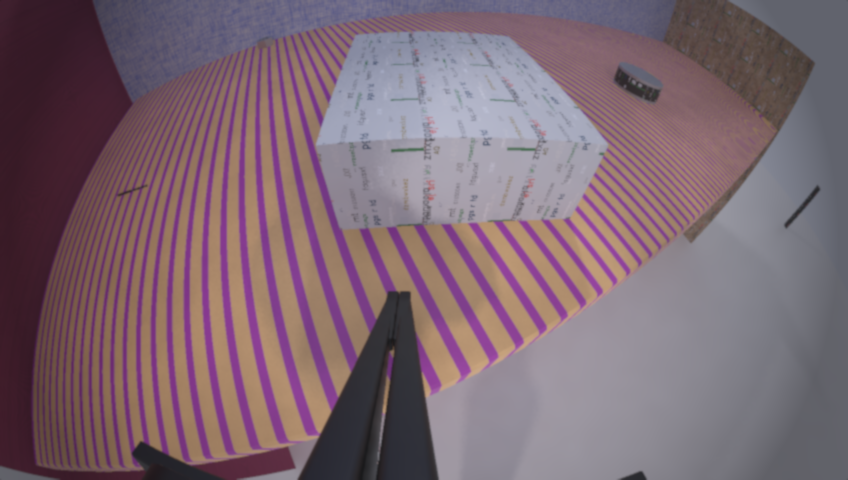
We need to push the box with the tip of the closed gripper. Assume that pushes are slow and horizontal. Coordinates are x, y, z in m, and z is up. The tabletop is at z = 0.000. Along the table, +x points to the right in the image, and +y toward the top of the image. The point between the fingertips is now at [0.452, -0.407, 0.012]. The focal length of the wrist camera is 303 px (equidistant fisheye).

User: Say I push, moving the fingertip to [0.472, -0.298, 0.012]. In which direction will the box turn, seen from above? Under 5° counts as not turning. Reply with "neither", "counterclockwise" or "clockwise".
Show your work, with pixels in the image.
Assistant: The push goes from [399, 296] to [433, 160].
In the image, it goes mostly up.
The center of mass is at [446, 101]. Projected to the push's height, it's at [444, 123].
The push's line passes through the center of mass.
Pushing up, through the center of mass, slides it with almost no turn.
Answer: neither
